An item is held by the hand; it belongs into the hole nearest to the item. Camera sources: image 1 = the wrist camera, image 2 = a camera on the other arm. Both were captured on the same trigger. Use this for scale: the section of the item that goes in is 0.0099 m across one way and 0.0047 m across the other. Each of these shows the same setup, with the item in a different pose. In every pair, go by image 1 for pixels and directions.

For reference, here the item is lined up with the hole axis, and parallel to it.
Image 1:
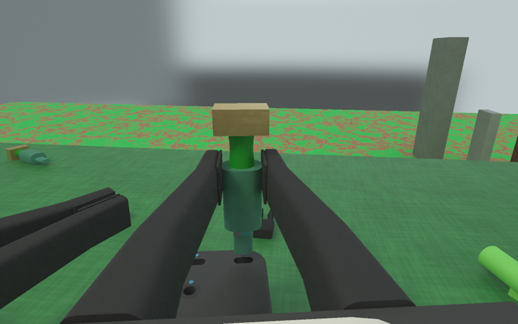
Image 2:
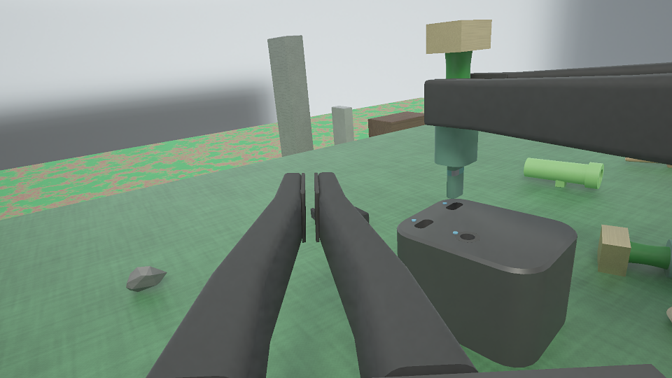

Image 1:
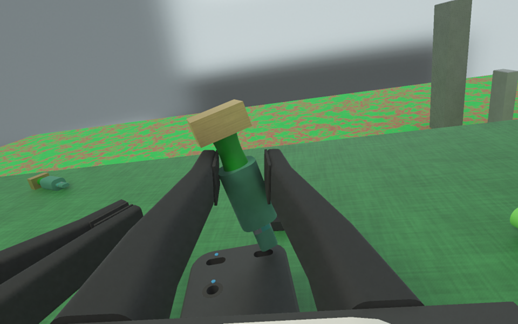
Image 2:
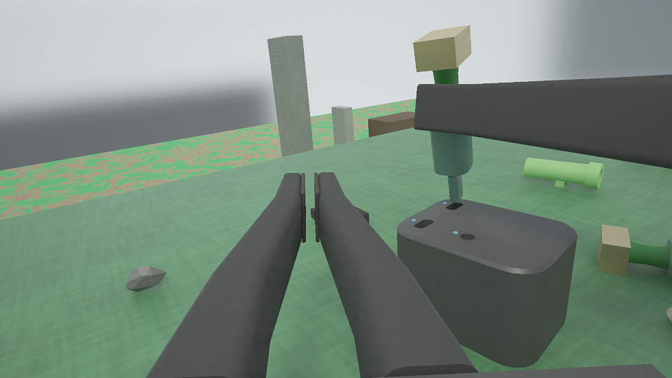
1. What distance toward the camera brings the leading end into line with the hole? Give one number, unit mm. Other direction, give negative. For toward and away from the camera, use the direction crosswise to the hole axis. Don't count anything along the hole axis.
1.1
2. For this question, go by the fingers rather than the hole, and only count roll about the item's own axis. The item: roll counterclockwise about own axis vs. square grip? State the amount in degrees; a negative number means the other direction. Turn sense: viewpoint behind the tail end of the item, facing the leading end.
16
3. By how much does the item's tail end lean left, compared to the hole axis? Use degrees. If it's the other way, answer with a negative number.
11
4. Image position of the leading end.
(269, 246)

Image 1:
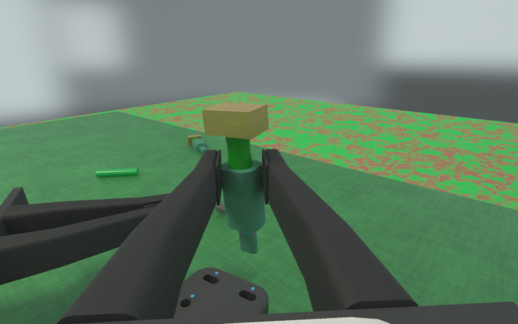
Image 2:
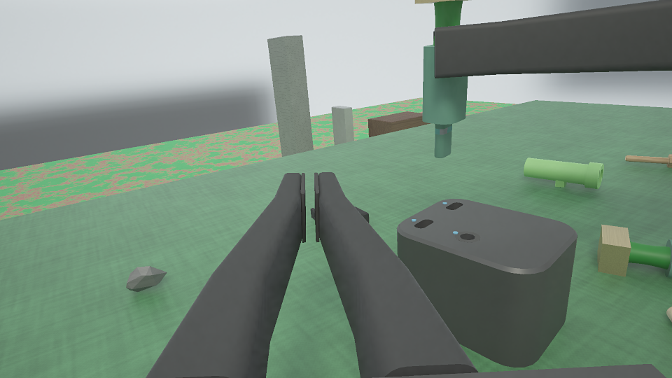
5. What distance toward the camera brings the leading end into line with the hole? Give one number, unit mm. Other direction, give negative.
5.8
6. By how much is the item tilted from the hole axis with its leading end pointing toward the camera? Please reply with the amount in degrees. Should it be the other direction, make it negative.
-1
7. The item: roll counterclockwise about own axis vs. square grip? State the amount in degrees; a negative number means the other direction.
-32
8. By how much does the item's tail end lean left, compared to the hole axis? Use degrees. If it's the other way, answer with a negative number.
4
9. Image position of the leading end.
(249, 250)
